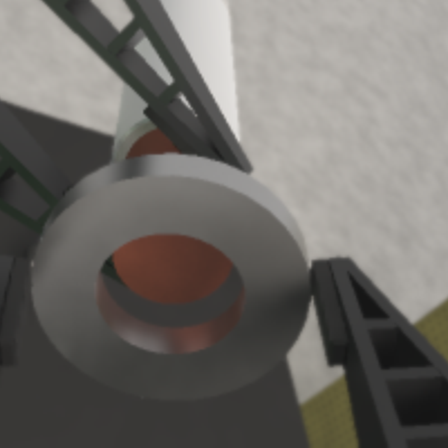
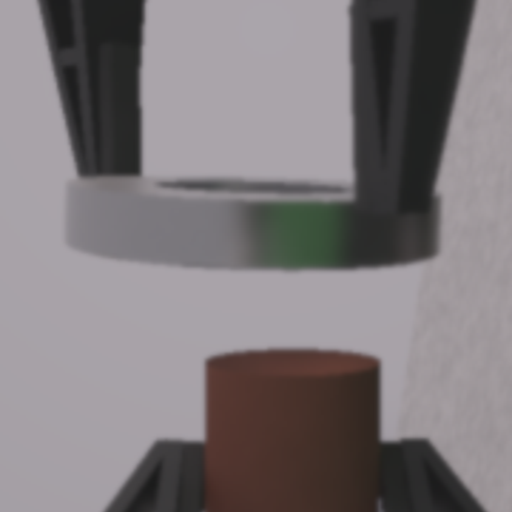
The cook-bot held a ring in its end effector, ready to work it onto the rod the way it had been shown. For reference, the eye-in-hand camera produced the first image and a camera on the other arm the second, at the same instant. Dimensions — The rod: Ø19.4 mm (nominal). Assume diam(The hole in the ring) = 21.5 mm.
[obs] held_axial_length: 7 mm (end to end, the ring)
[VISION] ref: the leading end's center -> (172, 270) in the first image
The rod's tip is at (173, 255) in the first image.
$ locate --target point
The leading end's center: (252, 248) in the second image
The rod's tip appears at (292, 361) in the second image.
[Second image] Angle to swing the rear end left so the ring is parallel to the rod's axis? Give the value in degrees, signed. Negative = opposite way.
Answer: 2

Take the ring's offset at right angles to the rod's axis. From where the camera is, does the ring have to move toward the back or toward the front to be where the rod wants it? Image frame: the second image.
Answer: back

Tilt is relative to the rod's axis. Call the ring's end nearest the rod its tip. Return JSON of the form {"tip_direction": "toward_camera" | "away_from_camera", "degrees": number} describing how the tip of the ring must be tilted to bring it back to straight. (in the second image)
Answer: {"tip_direction": "toward_camera", "degrees": 2}

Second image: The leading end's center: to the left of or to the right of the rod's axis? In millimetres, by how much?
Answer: 4 mm left

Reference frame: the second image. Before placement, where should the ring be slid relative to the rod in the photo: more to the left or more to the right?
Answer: It should be slid more to the right.
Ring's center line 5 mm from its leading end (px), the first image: (170, 290)
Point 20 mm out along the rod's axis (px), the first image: (170, 330)
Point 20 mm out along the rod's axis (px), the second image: (292, 180)
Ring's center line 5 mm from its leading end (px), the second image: (253, 201)
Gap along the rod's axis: 13 mm
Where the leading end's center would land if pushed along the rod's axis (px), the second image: (252, 366)
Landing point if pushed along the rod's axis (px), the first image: (174, 226)

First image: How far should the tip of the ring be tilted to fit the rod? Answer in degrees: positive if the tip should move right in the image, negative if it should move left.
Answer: -3°

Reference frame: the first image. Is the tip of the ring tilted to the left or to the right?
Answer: The tip is tilted to the right.
